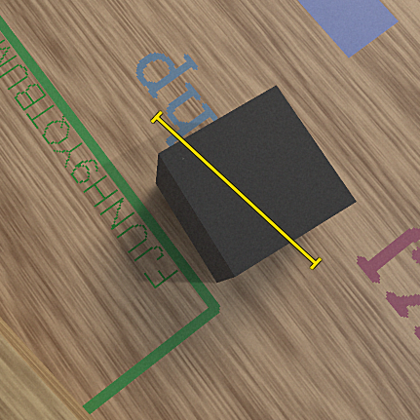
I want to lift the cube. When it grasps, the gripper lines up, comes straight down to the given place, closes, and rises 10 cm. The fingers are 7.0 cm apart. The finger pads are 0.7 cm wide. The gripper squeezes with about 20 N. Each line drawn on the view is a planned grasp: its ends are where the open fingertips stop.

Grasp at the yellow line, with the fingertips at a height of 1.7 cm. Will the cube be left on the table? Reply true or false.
false
